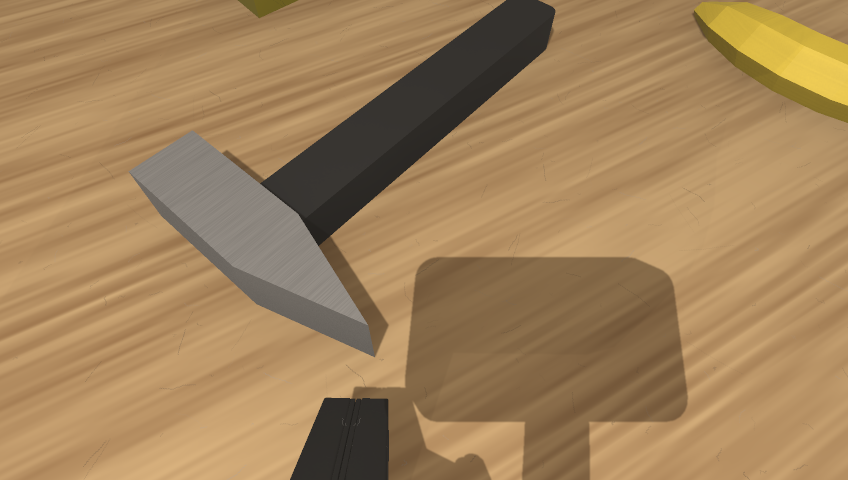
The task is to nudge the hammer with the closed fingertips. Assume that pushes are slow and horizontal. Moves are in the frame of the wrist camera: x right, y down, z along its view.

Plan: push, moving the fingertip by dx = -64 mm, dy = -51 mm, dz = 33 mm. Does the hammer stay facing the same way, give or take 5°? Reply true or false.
true

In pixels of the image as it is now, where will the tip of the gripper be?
[179, 237]

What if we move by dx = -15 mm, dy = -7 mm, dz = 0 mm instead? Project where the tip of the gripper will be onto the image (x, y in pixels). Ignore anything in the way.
[300, 400]

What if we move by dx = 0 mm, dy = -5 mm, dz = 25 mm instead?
[367, 381]

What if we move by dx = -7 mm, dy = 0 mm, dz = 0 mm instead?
[330, 424]

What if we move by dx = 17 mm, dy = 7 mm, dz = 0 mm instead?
[419, 451]
